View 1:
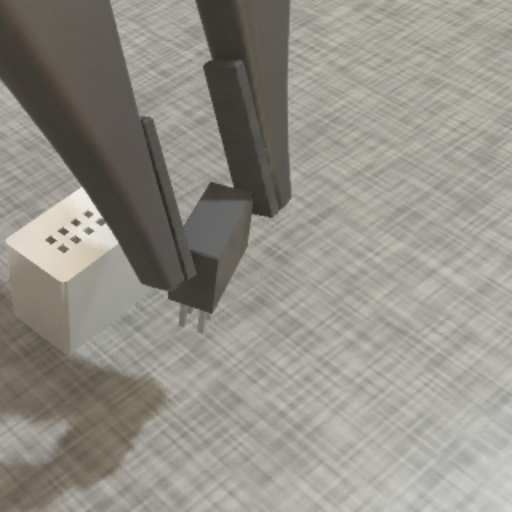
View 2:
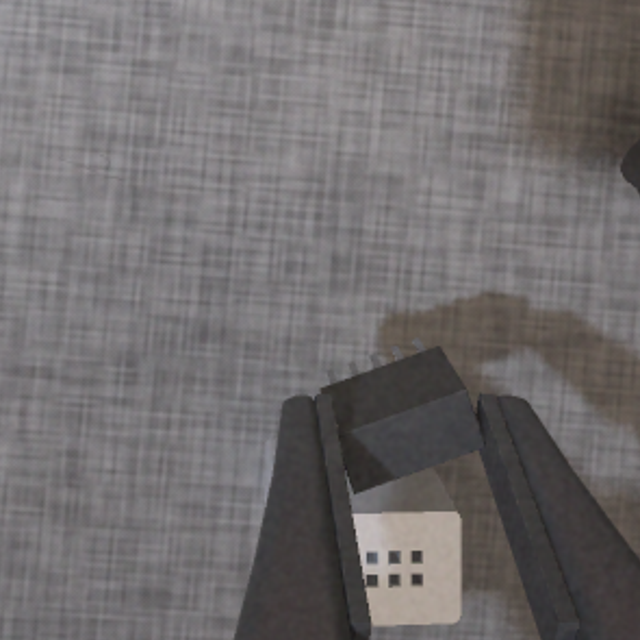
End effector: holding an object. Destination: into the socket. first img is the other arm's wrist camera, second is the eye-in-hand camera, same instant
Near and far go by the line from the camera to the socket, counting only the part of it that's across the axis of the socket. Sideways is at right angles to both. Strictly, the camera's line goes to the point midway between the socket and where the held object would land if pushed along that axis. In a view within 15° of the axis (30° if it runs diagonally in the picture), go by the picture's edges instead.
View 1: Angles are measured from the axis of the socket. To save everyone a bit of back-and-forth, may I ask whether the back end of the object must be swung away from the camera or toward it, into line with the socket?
Toward

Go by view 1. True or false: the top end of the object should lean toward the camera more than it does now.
True

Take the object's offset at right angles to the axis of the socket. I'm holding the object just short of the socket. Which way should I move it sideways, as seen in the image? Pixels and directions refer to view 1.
Left.

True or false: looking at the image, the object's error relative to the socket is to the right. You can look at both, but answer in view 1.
True

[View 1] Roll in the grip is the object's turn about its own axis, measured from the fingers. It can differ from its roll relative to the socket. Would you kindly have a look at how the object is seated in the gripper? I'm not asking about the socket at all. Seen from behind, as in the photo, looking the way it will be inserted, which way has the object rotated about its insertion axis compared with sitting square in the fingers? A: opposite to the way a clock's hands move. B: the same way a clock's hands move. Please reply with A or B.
A

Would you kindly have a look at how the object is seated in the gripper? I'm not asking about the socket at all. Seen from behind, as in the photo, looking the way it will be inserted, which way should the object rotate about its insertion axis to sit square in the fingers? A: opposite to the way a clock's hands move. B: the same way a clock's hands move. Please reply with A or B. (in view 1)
B

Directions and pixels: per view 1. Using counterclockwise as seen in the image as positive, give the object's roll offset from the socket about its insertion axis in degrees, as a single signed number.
20

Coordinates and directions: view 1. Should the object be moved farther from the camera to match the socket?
Yes

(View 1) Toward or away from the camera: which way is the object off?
Toward the camera

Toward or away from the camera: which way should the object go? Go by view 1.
Away from the camera
